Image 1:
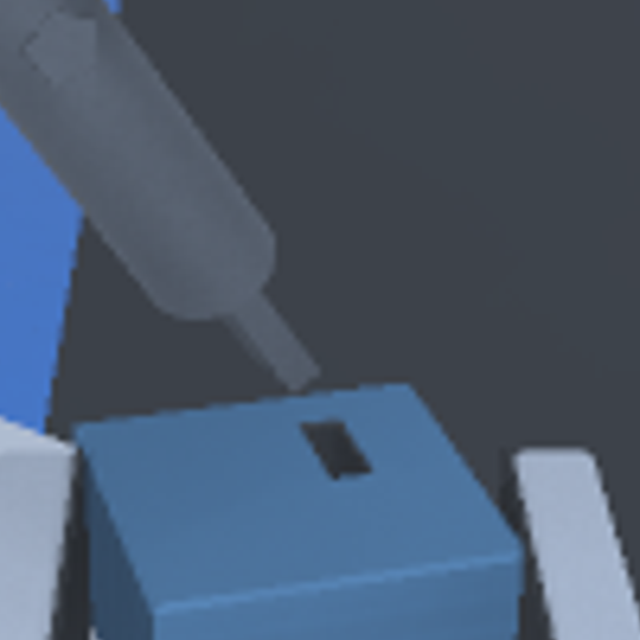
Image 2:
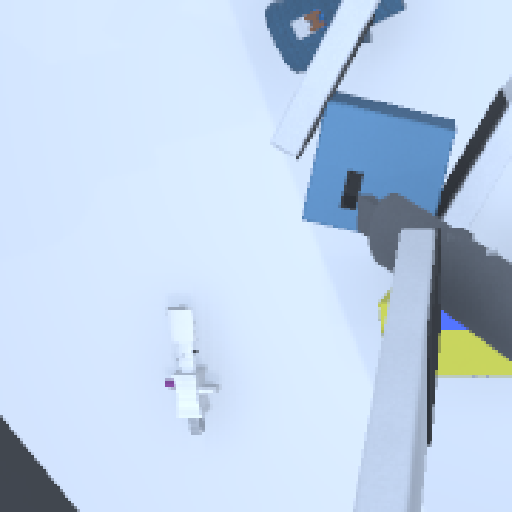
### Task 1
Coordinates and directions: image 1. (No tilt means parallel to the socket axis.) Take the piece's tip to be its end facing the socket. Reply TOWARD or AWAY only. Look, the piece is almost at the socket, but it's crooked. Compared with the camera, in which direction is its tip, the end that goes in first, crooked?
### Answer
AWAY
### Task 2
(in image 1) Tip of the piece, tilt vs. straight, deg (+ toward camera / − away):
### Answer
-12°
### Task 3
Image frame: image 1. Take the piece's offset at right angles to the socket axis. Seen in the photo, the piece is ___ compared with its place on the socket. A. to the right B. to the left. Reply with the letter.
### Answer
B
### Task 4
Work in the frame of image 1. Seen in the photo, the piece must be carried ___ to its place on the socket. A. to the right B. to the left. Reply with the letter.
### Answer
A
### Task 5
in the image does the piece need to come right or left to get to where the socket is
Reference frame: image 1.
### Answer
right
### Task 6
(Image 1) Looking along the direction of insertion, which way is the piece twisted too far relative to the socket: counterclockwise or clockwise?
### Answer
counterclockwise
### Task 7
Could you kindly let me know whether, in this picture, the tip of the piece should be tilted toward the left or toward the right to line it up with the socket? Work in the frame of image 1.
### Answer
The tip should be tilted toward the left.
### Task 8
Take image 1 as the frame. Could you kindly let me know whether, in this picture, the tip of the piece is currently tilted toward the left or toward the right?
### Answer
The tip is tilted toward the right.
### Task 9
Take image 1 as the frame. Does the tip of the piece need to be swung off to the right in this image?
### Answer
No.
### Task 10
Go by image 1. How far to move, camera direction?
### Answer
1.3 mm toward the camera.
